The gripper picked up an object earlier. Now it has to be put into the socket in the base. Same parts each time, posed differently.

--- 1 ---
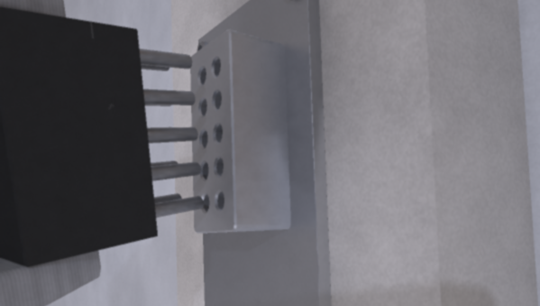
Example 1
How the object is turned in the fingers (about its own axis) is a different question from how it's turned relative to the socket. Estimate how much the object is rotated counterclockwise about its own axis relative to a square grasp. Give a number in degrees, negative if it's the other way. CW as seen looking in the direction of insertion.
-1.8

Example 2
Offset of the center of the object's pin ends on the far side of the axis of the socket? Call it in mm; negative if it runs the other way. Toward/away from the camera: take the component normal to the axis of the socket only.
0
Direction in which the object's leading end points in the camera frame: [0.52, -0.15, 0.84]

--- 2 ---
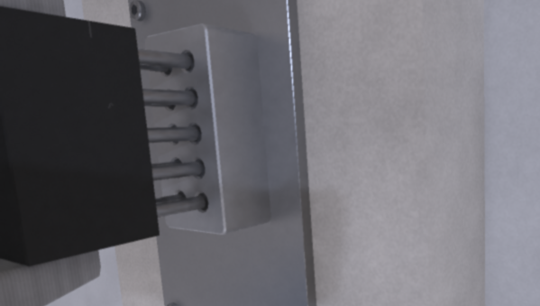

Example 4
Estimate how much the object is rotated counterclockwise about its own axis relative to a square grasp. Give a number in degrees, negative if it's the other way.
0.0

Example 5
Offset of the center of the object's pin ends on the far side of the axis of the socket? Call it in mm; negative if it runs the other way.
0
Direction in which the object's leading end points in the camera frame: [0.52, -0.15, 0.84]

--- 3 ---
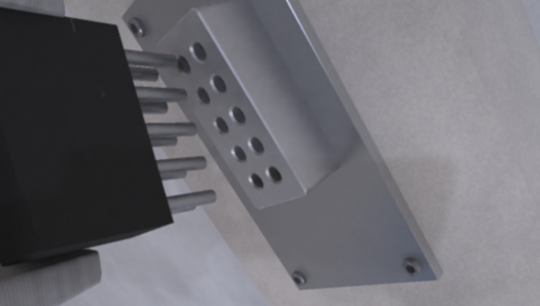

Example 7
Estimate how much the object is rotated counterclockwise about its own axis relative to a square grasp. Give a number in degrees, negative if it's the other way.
+16.2

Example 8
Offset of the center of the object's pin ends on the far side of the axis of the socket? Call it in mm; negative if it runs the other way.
+7
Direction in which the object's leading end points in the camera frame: [0.52, -0.15, 0.84]
